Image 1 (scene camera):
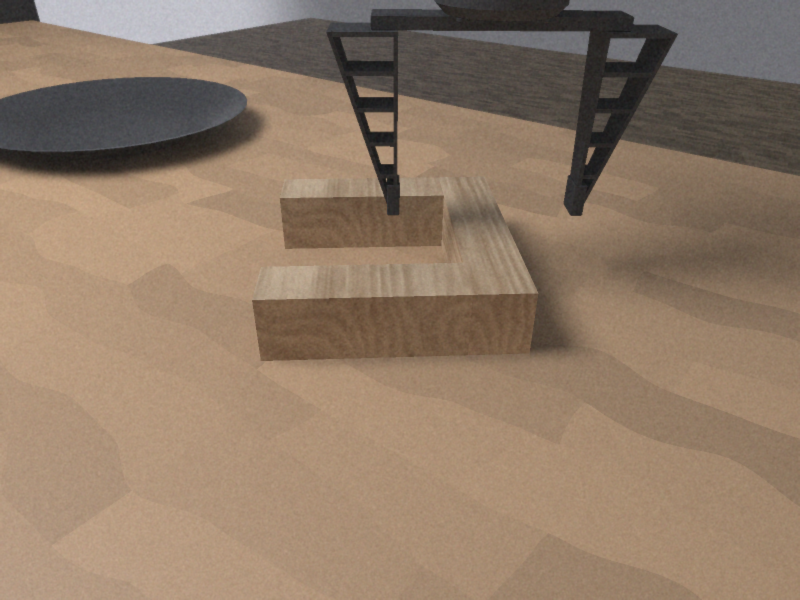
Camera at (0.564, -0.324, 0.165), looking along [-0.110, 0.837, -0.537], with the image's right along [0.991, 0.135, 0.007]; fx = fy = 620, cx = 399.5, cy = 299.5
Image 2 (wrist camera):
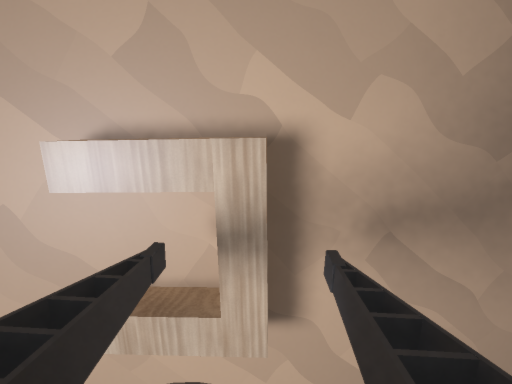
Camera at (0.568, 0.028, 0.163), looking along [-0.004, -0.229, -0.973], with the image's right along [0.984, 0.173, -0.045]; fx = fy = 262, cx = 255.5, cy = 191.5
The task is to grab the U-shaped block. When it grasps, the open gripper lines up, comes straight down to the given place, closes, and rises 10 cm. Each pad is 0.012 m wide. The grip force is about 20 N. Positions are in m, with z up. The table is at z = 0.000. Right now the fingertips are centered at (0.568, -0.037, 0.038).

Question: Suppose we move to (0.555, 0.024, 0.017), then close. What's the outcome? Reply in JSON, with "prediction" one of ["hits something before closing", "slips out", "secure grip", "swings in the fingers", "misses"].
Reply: {"prediction": "hits something before closing"}
